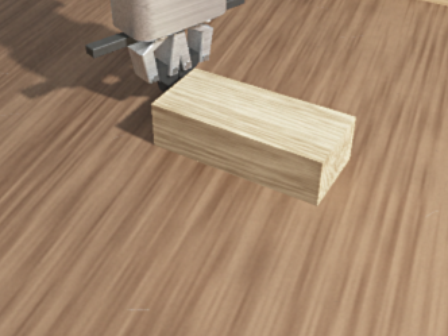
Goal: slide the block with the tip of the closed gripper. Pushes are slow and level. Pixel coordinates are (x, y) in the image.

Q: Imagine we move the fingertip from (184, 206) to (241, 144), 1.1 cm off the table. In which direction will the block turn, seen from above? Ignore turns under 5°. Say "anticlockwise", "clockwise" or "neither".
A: neither
